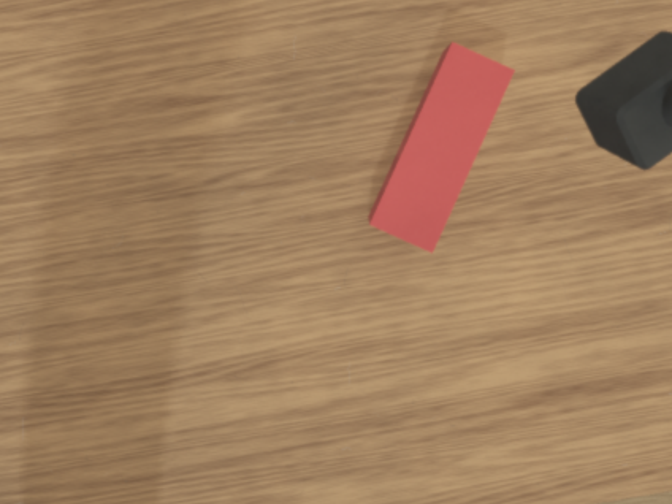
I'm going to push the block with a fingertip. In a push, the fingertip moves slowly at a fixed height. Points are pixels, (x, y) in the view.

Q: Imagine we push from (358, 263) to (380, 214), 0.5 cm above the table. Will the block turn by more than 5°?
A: No.
